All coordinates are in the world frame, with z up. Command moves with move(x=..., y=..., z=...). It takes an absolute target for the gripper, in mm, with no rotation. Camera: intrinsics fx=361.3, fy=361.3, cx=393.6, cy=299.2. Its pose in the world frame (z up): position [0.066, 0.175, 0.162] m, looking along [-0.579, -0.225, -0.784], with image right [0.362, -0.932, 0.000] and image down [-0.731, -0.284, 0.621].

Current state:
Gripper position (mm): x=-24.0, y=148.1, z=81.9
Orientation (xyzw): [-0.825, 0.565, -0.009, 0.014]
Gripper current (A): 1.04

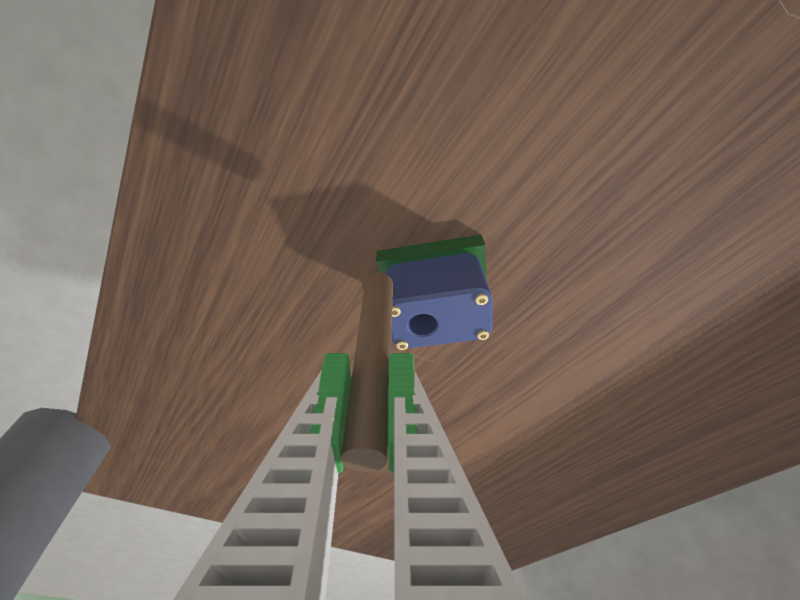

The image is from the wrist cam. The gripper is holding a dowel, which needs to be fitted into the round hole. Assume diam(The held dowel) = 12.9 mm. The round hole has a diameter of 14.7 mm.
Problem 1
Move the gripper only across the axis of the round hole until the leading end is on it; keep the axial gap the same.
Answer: move(x=-41.8, y=118.2, z=81.9)
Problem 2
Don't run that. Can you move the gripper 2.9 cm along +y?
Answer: move(x=-24.0, y=177.1, z=81.9)
